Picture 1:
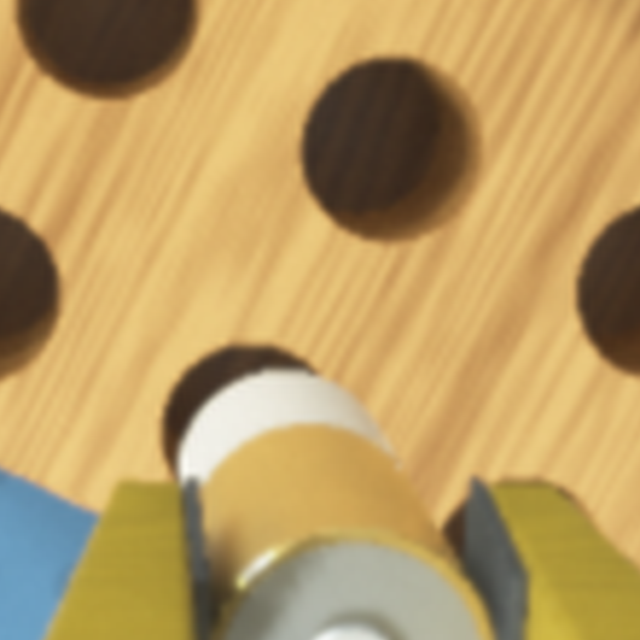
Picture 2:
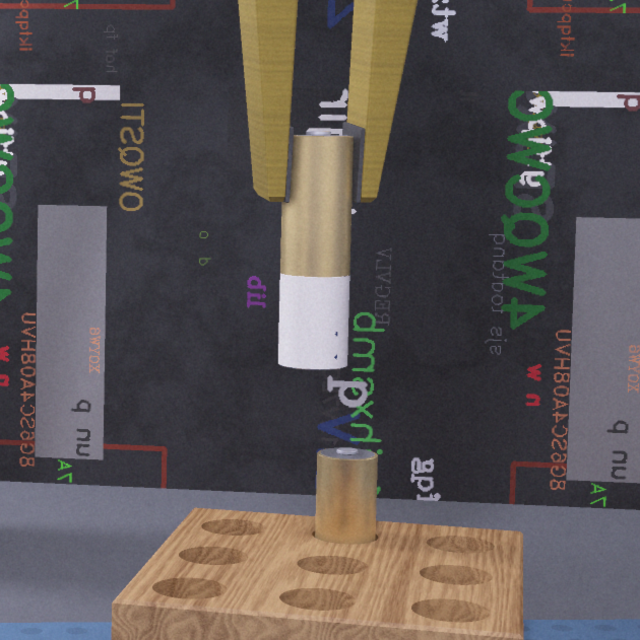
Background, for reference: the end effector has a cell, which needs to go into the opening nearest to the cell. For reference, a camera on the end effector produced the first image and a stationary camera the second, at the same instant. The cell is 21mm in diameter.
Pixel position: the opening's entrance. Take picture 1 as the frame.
[249, 432]
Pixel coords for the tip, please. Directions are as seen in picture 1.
[284, 476]
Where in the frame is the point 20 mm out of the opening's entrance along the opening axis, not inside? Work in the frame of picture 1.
[258, 462]
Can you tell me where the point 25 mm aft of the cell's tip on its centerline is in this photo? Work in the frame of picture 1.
[303, 532]
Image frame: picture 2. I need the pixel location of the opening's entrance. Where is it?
[317, 598]
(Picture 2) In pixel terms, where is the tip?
[312, 365]
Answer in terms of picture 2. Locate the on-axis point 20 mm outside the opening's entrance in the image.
[319, 534]
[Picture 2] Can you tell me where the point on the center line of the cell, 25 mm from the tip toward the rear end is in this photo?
[314, 283]
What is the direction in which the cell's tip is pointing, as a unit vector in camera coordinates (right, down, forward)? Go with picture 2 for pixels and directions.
[-0.02, 1.00, 0.08]
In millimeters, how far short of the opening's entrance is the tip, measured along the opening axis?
70.3 mm
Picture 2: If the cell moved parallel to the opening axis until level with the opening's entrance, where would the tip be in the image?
[306, 591]
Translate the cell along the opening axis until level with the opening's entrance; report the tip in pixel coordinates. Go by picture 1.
[246, 365]
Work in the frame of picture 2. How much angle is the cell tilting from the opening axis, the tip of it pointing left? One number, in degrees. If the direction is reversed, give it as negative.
0.0
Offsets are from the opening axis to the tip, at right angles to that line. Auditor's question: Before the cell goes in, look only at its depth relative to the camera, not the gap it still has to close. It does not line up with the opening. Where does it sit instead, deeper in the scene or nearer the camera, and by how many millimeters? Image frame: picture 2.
Deeper in the scene, 7.9 mm
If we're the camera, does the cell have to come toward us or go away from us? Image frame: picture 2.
toward us
